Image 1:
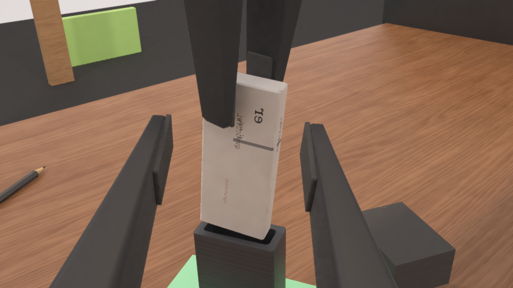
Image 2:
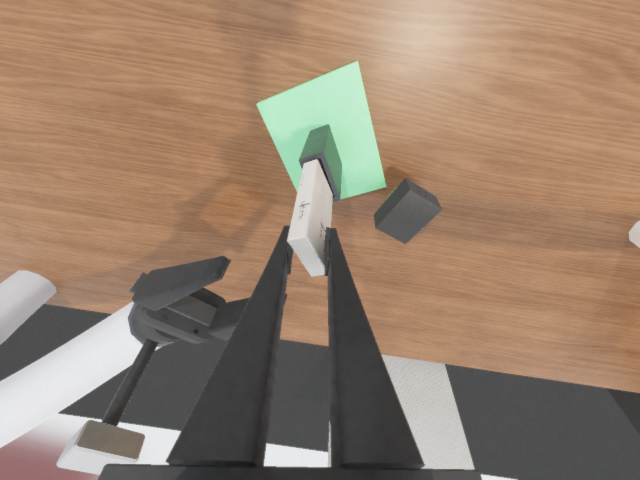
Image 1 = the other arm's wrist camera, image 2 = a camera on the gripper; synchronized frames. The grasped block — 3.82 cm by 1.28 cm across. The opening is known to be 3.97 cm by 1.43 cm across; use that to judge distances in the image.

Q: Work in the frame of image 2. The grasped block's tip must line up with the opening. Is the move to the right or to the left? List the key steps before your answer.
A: Tip at (318, 180), opening at (320, 180)
Gap along the axis ≈ 3.6 mm
Pushed straight in, it lands at (319, 178)
Its miss has a component of 1.6 px to the left
Scale that way ≈ 1.14 px/mm
Offset = 1.6 / 1.14 = 1.4 mm
So: right
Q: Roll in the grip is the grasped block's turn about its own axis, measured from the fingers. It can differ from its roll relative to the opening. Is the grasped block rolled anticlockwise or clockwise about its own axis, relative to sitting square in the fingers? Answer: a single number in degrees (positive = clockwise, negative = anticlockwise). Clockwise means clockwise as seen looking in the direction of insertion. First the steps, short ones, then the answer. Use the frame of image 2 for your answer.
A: Across its tip, its midline runs from (312, 181) to (325, 178)
Square in the fingers, that would run from (312, 179) to (325, 180)
So it's rolled about 25° anticlockwise
So: -25
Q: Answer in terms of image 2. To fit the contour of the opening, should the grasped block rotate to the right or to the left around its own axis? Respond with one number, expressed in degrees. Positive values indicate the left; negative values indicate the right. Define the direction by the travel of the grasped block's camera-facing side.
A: -1
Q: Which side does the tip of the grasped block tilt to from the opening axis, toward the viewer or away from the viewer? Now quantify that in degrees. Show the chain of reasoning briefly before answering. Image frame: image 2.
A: If it were straight, the grasped block would be seen about 27° from end-on
It's seen about 33° from end-on
Its rear end leans 33 - 27 = 6° away from the viewer, so its tip points toward the viewer
So: 6° toward
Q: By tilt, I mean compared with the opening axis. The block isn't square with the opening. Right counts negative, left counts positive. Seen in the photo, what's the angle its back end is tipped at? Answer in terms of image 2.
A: -2°
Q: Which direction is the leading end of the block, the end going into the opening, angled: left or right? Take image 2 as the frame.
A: left
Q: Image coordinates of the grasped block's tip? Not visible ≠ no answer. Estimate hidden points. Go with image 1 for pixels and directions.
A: (235, 224)
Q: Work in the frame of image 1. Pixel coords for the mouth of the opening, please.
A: (239, 230)
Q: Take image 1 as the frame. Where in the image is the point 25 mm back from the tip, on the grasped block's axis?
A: (237, 187)
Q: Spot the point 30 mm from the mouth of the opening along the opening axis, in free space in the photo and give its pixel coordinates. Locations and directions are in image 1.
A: (237, 184)
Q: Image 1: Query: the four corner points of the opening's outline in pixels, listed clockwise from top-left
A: (213, 216), (277, 230), (268, 245), (202, 230)
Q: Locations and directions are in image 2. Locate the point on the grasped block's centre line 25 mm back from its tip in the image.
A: (316, 197)
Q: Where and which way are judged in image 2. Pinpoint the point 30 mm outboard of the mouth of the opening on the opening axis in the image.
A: (317, 198)
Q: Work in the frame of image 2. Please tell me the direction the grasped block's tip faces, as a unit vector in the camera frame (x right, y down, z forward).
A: [0.07, -0.72, 0.69]
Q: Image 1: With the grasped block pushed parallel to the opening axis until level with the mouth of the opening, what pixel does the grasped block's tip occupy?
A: (235, 229)
